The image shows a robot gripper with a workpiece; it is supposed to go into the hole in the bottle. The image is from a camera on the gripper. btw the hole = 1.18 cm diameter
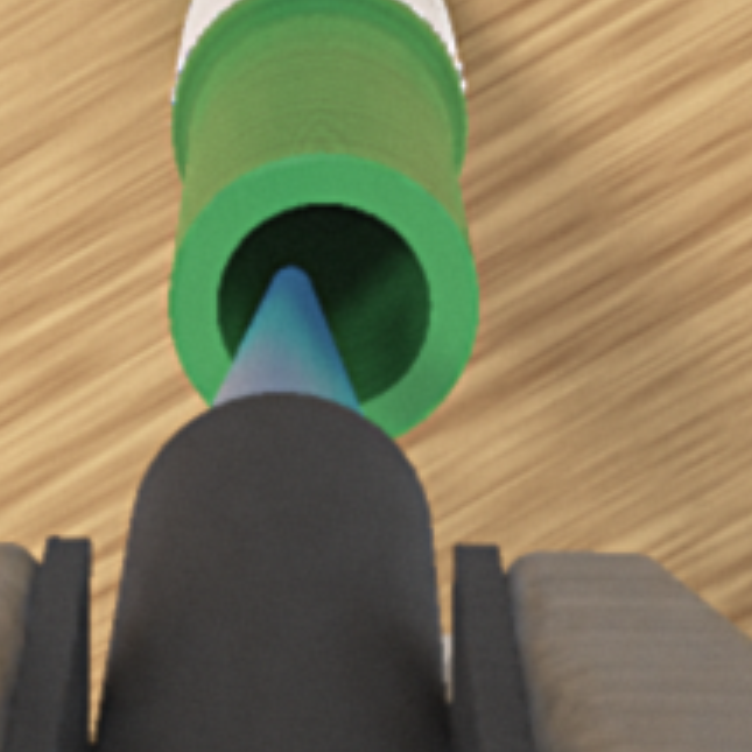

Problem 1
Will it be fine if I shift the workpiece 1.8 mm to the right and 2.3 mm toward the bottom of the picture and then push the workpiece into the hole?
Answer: Yes. It's already straight, so go ahead.
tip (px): (291, 286)
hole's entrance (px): (323, 307)
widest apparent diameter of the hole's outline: 215 px
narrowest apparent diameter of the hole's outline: 208 px
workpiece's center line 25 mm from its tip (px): (286, 414)
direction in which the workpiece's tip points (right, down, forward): [0.04, -0.18, 0.98]

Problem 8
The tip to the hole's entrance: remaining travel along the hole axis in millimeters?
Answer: Hard to tell from nearly end-on: roughly 0 to 22 mm. A look from the side would help.
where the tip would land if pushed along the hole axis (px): (291, 265)
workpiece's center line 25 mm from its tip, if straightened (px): (289, 414)
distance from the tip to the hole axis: 2.9 mm
